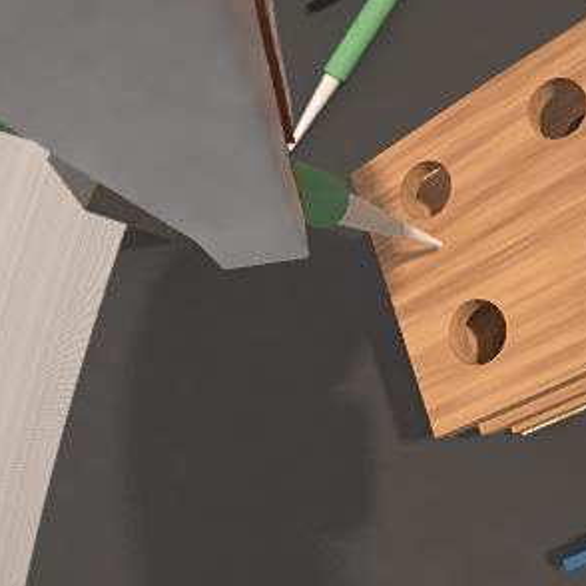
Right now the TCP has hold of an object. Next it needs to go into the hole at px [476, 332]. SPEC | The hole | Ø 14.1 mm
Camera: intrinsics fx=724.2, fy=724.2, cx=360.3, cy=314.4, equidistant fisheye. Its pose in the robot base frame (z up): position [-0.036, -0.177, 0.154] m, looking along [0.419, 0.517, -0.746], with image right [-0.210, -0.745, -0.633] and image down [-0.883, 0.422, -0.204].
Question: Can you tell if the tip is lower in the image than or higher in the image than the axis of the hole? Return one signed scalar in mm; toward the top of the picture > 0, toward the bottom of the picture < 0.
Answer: +15.7

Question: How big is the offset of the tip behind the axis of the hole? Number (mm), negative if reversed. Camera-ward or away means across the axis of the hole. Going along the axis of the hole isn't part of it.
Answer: +12.9

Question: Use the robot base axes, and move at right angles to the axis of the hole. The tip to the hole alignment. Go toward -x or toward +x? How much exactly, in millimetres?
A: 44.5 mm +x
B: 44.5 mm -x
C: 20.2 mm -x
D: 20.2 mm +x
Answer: C

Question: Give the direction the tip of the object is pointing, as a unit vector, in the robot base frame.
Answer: [0.13, 0.04, -0.99]

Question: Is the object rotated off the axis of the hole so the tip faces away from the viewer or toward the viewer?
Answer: Away

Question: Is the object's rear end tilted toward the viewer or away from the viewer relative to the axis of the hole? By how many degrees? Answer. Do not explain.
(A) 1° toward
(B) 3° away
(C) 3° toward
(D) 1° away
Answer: C

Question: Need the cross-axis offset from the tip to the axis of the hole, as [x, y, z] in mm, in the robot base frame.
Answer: [-20.2, 0.3, -2.1]

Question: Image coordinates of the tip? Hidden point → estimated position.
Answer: (439, 244)

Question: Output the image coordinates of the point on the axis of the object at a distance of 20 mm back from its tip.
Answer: (389, 225)

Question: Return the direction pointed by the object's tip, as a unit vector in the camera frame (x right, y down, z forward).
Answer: [0.57, 0.10, 0.81]

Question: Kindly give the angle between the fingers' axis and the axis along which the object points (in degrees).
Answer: 34

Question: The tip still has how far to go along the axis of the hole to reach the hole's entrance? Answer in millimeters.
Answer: 3.3 mm

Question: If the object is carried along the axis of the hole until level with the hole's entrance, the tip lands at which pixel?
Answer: (447, 247)
